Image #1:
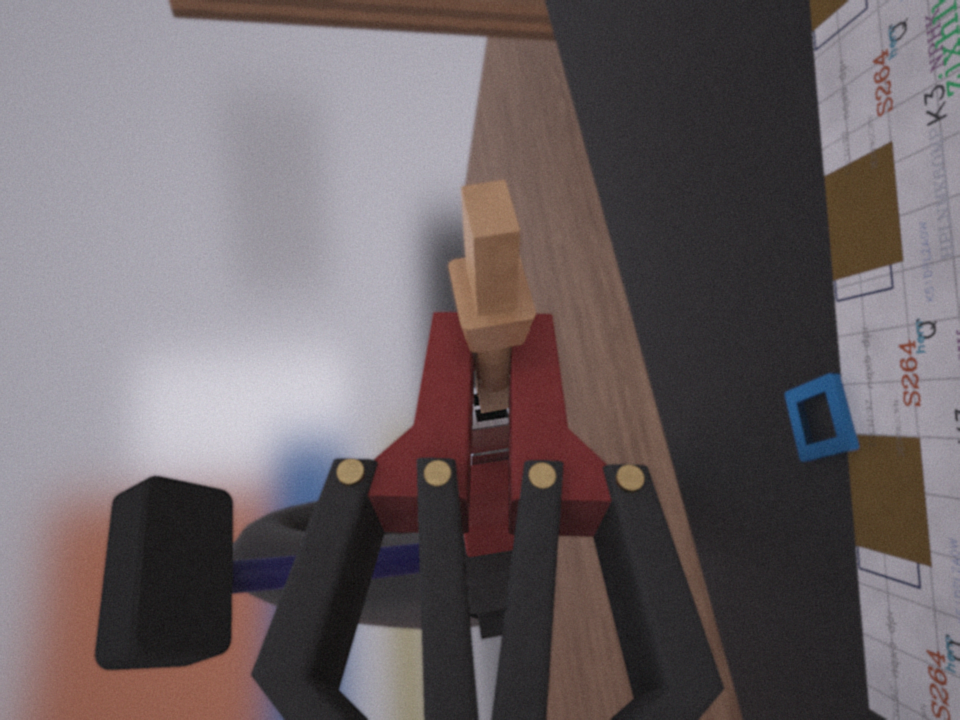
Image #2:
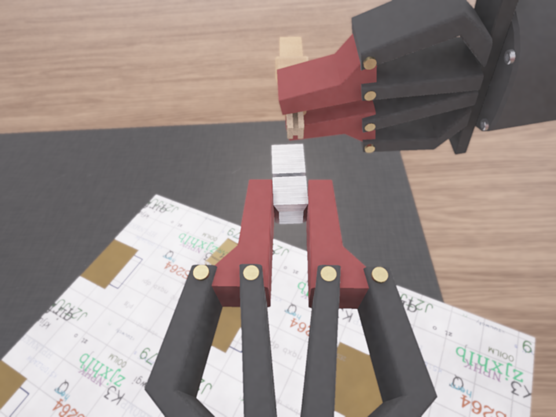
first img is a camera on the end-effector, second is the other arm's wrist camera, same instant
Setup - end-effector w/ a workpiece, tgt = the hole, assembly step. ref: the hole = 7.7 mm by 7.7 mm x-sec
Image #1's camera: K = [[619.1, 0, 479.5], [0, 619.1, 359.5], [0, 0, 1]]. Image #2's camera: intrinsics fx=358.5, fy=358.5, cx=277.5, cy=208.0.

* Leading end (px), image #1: [492, 398]
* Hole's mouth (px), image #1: [490, 405]
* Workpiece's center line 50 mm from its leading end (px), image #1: [490, 264]
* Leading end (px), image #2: [295, 133]
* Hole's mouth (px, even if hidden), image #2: [287, 154]
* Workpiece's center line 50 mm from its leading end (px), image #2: [291, 59]
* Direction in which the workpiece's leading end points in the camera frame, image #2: [0.02, 0.85, -0.52]
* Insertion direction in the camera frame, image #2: [0.03, 0.84, -0.53]
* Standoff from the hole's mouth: 1.14 cm
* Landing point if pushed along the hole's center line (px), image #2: [297, 153]
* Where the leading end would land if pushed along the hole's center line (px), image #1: [492, 419]

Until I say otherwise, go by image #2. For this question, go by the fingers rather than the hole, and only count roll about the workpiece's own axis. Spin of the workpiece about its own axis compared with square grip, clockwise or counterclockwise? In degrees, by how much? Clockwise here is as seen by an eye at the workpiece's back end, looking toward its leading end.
Counterclockwise, 12.2 deg

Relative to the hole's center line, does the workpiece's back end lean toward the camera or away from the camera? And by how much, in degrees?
Toward, 1.0 deg

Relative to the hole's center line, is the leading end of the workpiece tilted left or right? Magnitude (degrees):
Left, 0.8 deg
